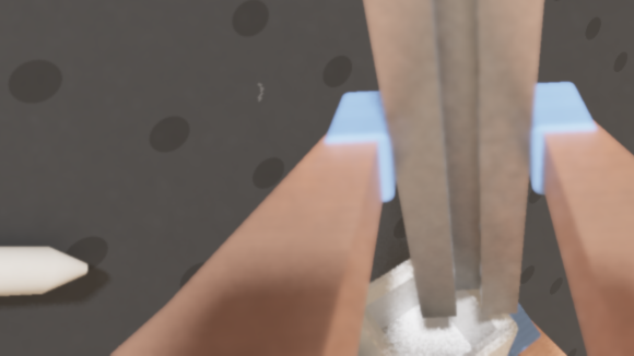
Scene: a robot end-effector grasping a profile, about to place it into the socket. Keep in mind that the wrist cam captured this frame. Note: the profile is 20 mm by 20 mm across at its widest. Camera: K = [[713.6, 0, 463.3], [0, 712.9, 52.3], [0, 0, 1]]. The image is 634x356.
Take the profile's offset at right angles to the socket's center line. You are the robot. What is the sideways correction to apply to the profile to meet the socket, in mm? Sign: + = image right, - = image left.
-5 mm
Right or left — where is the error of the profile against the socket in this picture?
Right
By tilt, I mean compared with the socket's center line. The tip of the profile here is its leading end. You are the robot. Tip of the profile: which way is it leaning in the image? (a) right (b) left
a
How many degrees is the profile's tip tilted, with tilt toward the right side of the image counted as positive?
8°
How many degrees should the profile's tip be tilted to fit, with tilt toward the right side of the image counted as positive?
-8°
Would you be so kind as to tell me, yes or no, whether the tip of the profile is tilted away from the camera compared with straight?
Yes
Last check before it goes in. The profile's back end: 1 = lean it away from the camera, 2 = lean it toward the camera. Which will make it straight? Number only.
1
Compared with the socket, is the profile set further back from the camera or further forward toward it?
Further back
